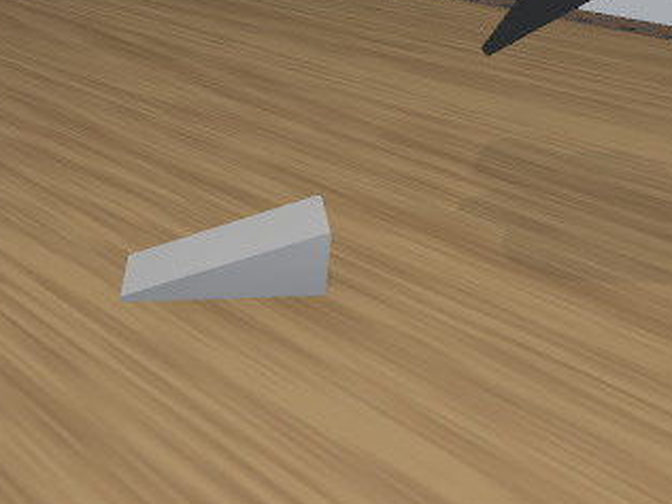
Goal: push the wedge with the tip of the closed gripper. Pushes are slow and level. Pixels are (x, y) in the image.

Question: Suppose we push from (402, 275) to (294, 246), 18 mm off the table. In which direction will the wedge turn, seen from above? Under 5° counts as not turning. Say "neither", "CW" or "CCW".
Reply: neither
